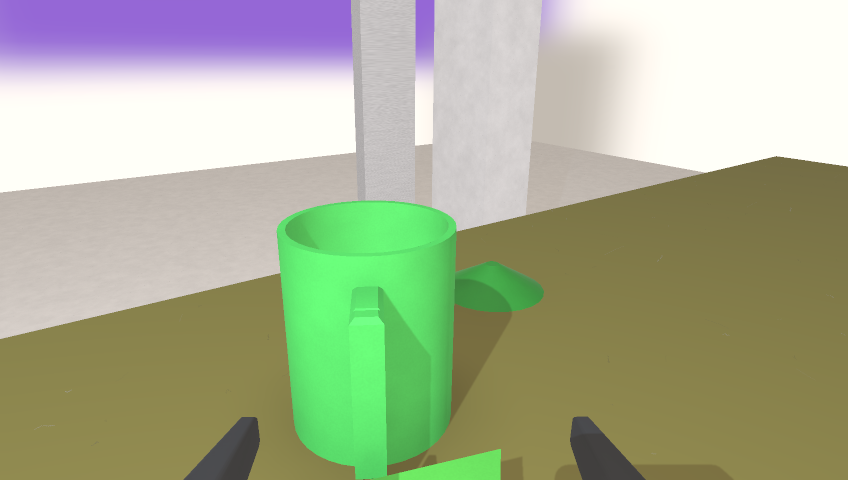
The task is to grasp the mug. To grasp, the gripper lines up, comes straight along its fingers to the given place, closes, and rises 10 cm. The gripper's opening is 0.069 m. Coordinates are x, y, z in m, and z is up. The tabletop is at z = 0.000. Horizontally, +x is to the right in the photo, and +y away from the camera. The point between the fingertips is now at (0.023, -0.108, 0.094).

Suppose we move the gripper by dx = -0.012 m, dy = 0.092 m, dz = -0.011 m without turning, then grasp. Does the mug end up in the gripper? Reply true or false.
true

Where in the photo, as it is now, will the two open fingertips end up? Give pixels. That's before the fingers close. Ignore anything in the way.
(300, 292) and (476, 292)
